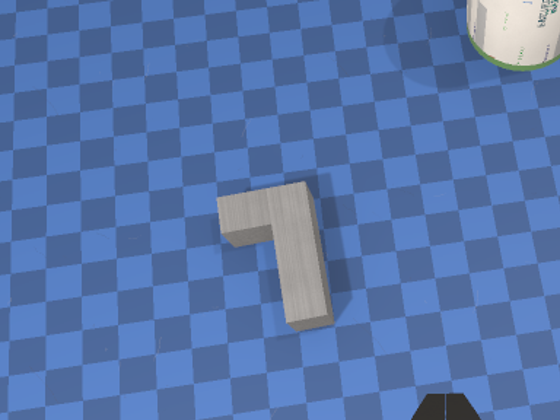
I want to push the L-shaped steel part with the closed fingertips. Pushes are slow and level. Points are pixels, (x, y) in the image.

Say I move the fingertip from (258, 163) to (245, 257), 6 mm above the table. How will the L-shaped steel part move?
It slides, and turns counterclockwise by about 45° (seen from above).
